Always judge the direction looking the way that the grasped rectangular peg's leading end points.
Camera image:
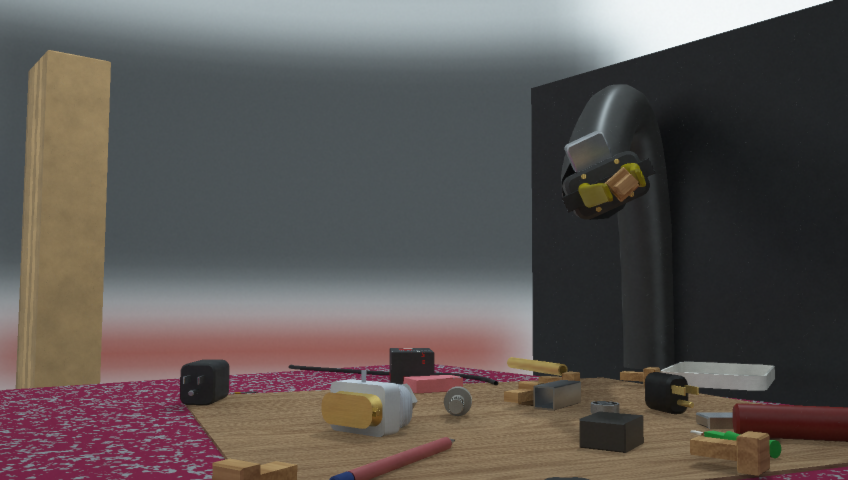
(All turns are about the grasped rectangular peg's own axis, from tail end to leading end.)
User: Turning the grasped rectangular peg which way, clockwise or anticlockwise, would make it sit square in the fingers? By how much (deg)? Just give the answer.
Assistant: anticlockwise, 18°
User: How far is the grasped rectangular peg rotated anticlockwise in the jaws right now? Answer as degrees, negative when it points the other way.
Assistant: -18
